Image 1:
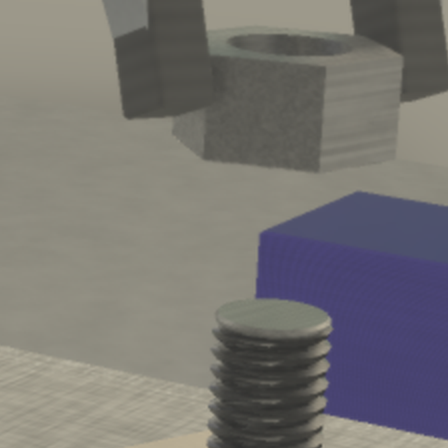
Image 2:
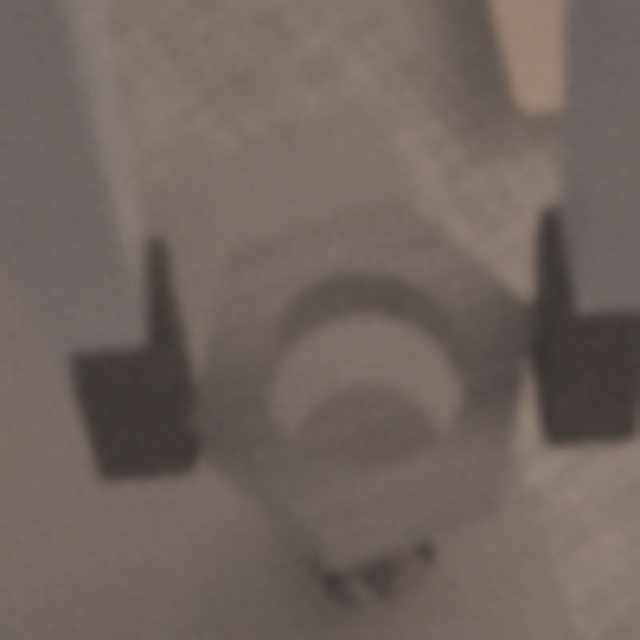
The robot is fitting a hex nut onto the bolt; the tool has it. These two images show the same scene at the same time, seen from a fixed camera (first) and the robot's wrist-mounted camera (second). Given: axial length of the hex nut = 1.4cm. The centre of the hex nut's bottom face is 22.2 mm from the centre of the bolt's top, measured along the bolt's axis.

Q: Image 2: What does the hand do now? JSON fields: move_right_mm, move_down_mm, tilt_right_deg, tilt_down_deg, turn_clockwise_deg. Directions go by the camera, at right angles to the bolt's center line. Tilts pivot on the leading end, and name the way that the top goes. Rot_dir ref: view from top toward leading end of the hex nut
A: {"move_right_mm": 0.1, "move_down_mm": 0.1, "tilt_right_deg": 0, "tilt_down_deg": 0, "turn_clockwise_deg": 0}
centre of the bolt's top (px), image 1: (273, 313)
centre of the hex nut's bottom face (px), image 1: (282, 148)
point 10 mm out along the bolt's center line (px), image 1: (278, 240)
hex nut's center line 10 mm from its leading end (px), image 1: (287, 72)
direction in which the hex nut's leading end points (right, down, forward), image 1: [-0.07, 0.97, 0.22]
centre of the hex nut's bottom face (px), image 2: (365, 407)
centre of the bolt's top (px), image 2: (369, 459)
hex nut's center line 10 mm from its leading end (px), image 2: (364, 379)
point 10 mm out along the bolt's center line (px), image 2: (368, 438)
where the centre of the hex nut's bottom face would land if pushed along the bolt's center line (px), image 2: (368, 459)
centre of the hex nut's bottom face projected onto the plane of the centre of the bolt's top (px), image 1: (272, 313)
